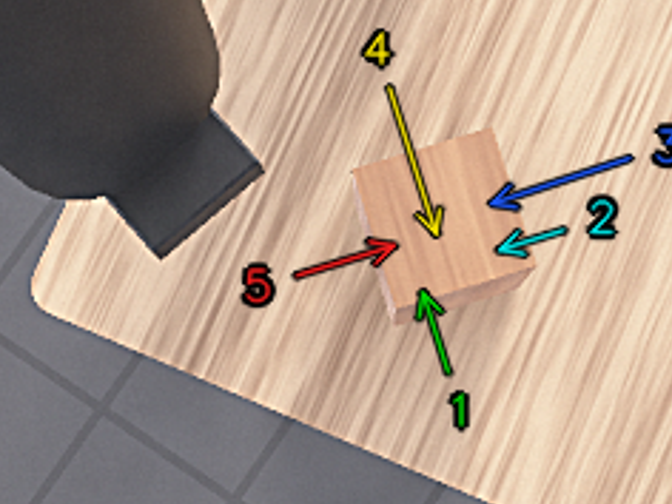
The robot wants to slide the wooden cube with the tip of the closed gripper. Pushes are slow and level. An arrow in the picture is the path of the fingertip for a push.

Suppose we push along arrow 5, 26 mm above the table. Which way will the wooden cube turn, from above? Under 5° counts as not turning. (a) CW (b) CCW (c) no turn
c
